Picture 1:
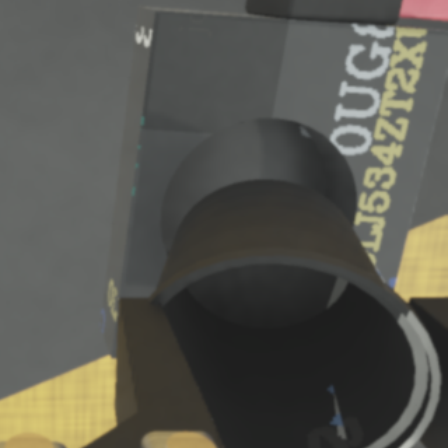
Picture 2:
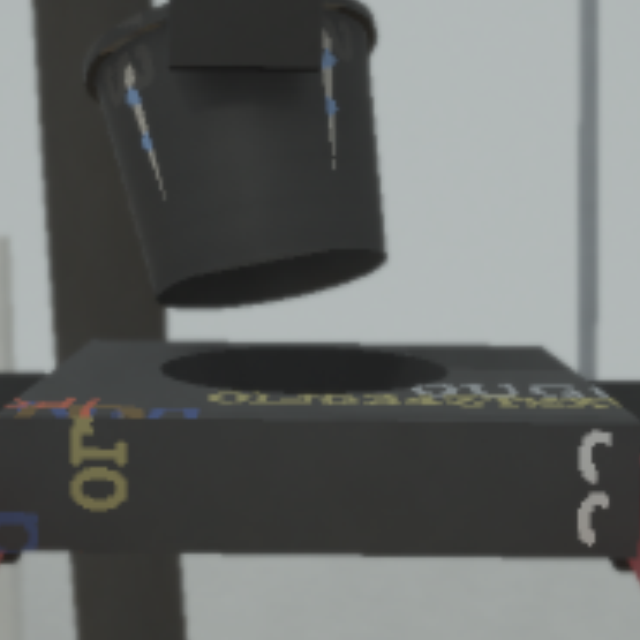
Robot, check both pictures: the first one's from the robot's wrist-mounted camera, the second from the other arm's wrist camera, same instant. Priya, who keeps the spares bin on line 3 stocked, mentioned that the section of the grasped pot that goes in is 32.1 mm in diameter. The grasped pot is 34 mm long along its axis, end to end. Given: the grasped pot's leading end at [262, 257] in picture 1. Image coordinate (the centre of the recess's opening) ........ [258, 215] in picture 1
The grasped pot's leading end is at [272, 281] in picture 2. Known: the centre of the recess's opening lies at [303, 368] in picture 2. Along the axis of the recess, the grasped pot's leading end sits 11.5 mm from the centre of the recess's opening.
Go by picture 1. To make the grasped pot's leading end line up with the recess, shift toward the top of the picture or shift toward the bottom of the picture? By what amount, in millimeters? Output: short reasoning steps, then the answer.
Leading end at [262, 257], recess at [258, 215]
Gap along the axis ≈ 11.5 mm
Pushed straight in, it lands at [241, 235]
Its miss has a component of 20.5 px toward the bottom of the picture
Scale that way ≈ 4.78 px/mm
Offset = 20.5 / 4.78 = 4.3 mm
=> Up, 4.3 mm
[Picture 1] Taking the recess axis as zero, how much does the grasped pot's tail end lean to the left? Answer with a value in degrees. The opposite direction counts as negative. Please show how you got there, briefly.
Leading end at [262, 257]
30 mm back along its center line: [271, 364]
If it were straight, that would be at [339, 337]
The difference has a component of 58.5 px to the left
At about 6.81 px/mm, that's 58.5 / 6.81 = 8.6 mm
Its tail end leans asin(8.6 / 30) = 17° that way, so its leading end points to the right
=> 17
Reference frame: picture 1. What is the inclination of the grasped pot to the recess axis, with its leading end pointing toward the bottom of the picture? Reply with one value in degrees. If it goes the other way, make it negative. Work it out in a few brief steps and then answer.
Leading end at [262, 257]
30 mm back along its center line: [271, 364]
If it were straight, that would be at [339, 337]
The difference has a component of 32.6 px toward the bottom of the picture
At about 6.19 px/mm, that's 32.6 / 6.19 = 5.3 mm
Its tail end leans asin(5.3 / 30) = 10° that way, so its leading end points toward the top of the picture
=> -10
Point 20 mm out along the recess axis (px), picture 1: [301, 253]
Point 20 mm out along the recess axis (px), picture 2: [305, 220]
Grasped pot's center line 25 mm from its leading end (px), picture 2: [241, 110]
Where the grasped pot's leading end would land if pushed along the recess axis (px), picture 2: [271, 364]
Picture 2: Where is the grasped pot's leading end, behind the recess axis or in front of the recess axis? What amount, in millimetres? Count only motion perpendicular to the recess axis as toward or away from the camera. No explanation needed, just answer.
Behind, 2.9 mm
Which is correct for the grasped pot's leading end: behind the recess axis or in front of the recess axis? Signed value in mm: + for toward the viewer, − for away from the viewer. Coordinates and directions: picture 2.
-2.9
